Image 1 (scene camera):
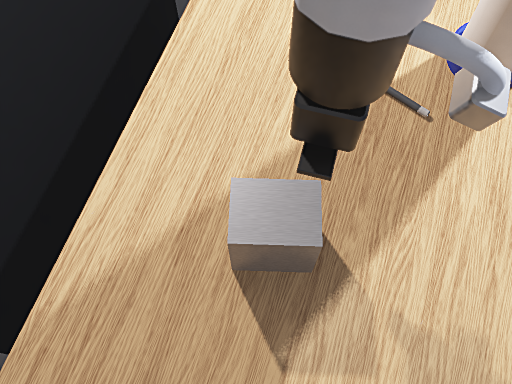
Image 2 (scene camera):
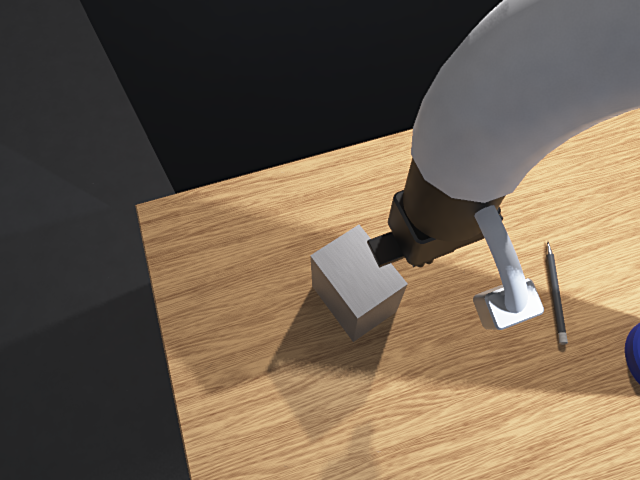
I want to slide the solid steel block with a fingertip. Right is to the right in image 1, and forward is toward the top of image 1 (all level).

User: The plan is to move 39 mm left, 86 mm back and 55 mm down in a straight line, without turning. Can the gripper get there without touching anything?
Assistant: No
